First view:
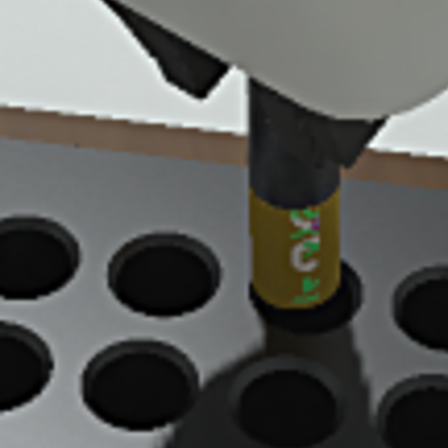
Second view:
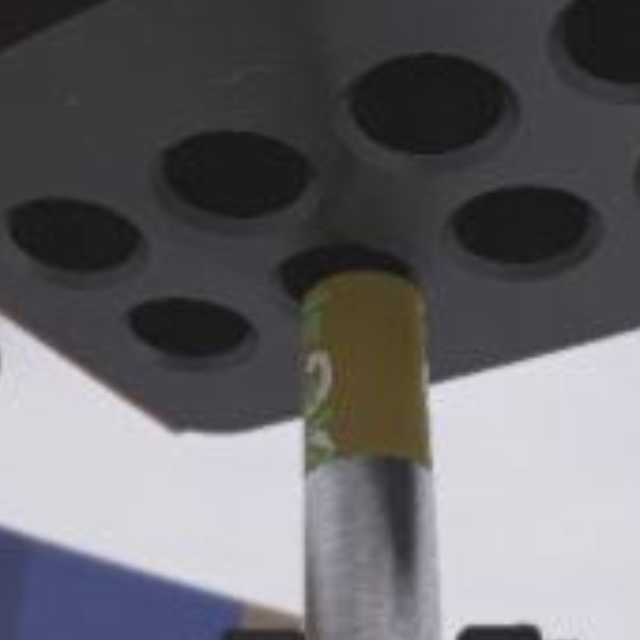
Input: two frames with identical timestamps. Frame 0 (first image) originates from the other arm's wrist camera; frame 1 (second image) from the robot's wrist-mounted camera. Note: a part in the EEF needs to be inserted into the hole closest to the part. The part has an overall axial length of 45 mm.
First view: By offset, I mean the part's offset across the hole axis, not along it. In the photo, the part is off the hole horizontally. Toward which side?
The left side
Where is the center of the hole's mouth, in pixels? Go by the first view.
(306, 291)
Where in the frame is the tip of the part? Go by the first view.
(295, 278)
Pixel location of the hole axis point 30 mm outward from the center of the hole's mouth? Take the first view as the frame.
(317, 114)
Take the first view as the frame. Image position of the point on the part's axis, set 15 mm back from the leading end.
(294, 191)
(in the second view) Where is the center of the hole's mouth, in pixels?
(344, 290)
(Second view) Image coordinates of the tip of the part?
(362, 302)
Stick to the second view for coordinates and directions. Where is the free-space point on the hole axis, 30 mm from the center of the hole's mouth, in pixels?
(335, 618)
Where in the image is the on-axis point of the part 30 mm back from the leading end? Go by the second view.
(373, 632)
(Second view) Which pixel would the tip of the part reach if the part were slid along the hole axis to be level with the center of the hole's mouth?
(362, 290)
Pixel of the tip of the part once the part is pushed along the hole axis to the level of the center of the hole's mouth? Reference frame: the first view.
(295, 285)
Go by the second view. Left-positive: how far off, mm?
-2 mm
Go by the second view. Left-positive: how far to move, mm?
2 mm
